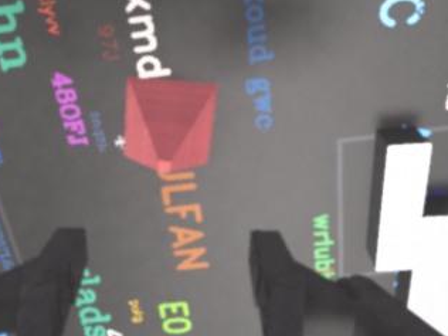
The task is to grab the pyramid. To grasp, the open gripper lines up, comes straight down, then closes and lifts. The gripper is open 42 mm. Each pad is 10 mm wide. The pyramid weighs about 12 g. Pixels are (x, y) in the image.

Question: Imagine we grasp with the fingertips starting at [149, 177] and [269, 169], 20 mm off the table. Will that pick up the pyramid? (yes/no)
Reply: no
